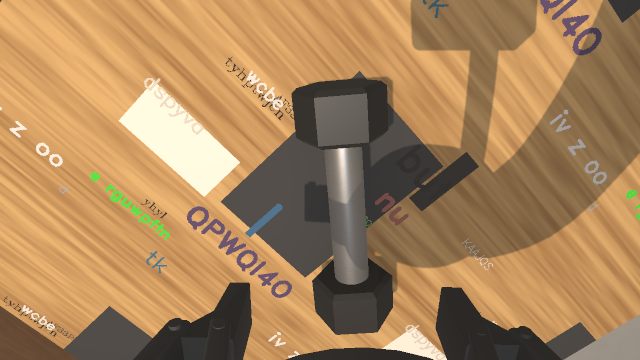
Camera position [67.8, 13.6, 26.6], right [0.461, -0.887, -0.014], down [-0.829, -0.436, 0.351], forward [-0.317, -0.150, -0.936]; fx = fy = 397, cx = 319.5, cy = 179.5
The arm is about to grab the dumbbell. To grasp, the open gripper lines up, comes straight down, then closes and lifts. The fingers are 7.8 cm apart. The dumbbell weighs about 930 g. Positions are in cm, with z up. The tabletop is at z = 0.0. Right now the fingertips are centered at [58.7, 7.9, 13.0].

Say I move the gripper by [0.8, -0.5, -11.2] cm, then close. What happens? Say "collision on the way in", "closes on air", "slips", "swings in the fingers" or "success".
success

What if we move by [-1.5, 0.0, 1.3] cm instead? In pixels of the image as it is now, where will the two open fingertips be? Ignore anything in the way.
[229, 352] and [426, 357]

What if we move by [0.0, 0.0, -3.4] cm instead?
[263, 260] and [420, 263]

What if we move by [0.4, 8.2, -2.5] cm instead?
[95, 187] and [271, 191]

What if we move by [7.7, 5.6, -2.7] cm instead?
[212, 64] and [408, 68]

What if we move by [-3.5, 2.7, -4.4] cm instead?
[193, 279] and [337, 282]

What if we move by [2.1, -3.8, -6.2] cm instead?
[347, 232] and [486, 235]

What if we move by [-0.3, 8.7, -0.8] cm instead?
[57, 212] and [249, 216]

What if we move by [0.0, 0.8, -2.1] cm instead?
[243, 269] and [412, 273]
